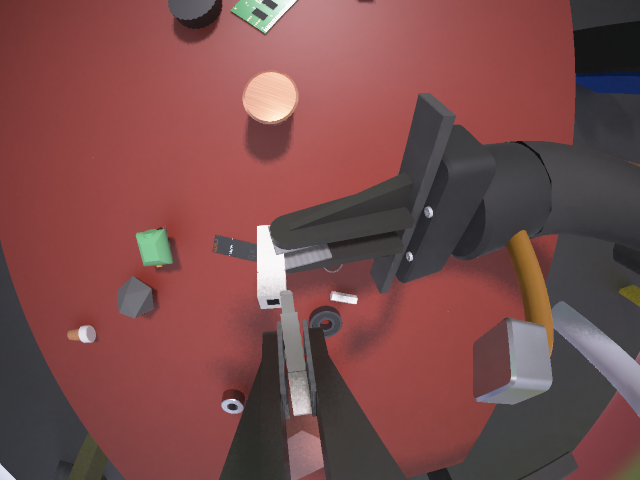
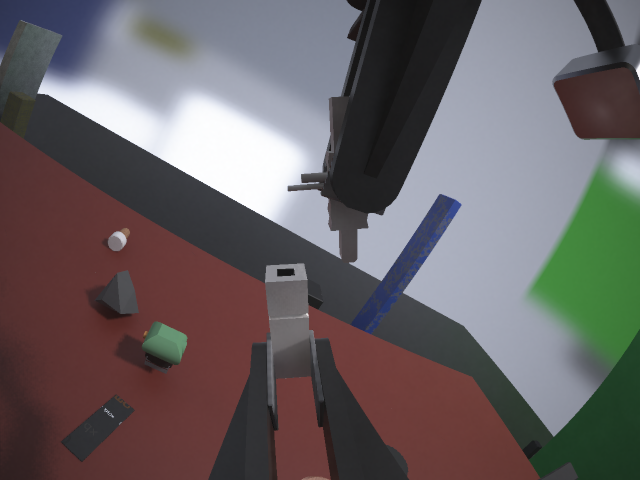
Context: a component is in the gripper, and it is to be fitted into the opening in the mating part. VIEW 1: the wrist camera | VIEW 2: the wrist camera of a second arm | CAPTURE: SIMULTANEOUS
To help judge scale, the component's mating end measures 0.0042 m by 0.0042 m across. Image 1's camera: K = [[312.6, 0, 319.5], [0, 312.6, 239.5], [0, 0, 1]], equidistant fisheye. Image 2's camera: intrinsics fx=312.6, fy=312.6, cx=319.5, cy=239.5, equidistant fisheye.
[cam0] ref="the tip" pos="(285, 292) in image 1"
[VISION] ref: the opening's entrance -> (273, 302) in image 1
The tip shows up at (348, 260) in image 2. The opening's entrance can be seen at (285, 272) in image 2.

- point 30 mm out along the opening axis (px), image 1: (277, 375)
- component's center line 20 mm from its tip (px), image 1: (293, 348)
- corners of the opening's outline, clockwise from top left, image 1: (266, 299), (278, 299), (279, 304), (268, 305)
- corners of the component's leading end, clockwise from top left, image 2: (342, 258), (352, 257), (354, 262), (344, 263)
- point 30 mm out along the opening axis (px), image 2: (280, 164)
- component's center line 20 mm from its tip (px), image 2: (347, 186)
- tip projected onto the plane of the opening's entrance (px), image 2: (348, 277)
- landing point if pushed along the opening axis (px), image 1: (285, 279)
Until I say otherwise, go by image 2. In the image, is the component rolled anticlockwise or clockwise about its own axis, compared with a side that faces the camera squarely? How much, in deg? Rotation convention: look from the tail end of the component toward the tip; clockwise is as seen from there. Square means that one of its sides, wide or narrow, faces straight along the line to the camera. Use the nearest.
Can't tell exactly from this view: probably between 10° clockwise and 20° anticlockwise. A closer look or another angle would help.
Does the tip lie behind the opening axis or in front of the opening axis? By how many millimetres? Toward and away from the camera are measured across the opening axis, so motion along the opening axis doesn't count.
in front, 4 mm
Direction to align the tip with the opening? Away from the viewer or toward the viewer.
away
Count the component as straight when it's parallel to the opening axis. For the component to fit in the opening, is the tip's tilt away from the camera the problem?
Yes
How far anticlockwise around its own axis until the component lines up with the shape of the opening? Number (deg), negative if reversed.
+2
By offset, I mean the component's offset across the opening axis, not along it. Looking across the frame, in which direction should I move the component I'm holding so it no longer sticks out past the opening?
To the left.
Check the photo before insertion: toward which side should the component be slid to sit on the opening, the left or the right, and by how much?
The left, 17 mm
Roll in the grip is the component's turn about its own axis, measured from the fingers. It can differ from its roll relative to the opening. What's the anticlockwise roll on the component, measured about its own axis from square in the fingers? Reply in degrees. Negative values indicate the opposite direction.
-1
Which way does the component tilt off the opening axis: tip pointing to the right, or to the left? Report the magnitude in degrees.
right, 2°
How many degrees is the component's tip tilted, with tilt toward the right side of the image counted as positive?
2°
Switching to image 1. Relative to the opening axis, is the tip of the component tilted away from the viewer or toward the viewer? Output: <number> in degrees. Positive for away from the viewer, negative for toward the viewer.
-2
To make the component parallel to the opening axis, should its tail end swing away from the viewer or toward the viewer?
toward
